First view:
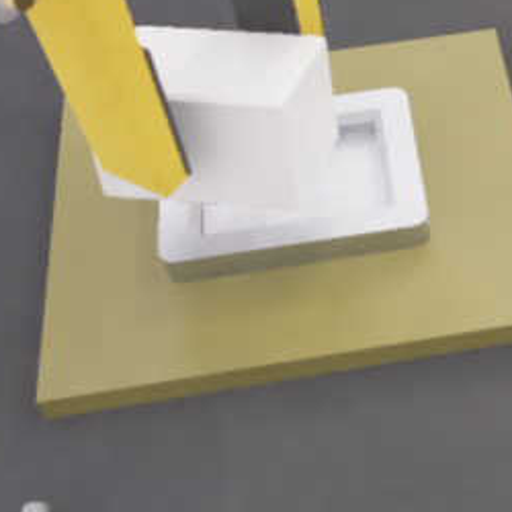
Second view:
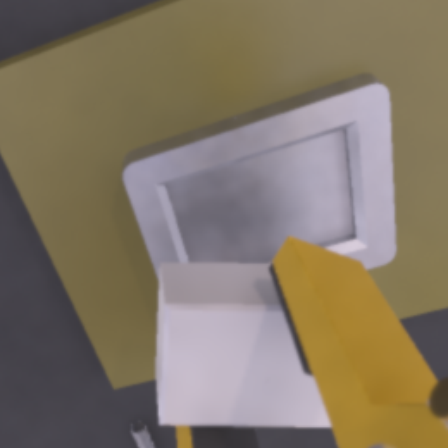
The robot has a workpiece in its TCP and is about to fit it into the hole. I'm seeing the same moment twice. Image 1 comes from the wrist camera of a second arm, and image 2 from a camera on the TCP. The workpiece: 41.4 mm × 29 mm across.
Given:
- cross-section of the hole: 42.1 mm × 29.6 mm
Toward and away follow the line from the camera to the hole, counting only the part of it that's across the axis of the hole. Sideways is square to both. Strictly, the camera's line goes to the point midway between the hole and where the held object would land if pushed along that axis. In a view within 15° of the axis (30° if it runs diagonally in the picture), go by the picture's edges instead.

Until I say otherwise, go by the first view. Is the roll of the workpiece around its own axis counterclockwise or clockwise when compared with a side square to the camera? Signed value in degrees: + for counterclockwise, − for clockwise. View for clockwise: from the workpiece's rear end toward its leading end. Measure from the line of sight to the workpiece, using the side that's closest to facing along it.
-26
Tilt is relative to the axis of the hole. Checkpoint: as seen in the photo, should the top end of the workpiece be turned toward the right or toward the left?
left
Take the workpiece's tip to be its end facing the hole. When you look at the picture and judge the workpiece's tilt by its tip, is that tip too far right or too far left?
The tip is too far left.
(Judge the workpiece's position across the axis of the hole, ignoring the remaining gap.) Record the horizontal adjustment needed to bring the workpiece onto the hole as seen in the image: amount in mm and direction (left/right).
13.2 mm right
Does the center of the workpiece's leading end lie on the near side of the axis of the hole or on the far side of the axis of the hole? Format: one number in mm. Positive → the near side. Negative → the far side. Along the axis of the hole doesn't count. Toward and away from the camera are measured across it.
13.2
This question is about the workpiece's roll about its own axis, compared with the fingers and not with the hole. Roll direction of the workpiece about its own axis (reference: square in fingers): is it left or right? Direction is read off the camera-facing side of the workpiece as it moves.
Right
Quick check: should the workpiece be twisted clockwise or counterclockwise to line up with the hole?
counterclockwise
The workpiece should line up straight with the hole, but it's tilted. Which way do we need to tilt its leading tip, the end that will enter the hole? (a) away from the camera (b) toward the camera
a
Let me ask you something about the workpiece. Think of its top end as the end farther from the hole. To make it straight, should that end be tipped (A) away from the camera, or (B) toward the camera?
B
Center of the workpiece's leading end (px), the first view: (226, 168)
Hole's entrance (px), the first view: (289, 169)
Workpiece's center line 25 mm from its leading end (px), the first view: (204, 62)
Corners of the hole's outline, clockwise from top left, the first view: (197, 139), (373, 114), (386, 201), (198, 229)
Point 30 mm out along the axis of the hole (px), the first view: (263, 69)
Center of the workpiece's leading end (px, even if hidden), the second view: (243, 318)
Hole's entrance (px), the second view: (265, 217)
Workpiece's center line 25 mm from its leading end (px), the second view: (262, 370)
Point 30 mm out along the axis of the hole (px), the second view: (292, 287)
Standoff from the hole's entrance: 17.4 mm
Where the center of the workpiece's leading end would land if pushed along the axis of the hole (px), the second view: (232, 278)
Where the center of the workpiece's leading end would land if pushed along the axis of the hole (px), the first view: (243, 223)
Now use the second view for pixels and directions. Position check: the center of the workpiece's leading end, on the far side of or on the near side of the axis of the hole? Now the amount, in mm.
Far side, 14.3 mm
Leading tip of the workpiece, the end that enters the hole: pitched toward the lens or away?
Away
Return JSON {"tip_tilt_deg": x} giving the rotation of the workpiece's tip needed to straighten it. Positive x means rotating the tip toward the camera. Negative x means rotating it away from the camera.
{"tip_tilt_deg": 12}
